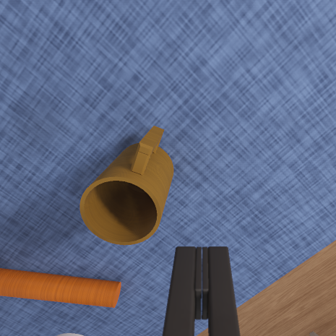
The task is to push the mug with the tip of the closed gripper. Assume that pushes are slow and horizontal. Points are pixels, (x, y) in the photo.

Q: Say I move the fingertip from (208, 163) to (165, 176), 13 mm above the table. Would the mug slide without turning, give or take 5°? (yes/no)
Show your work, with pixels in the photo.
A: In the photo, it goes mostly left.
The center of mass is at (138, 179). Projected to the push's height, it's at (144, 169).
The push's line passes below the center of mass.
Pushing left, below the center of mass, turns it clockwise.
Answer: no
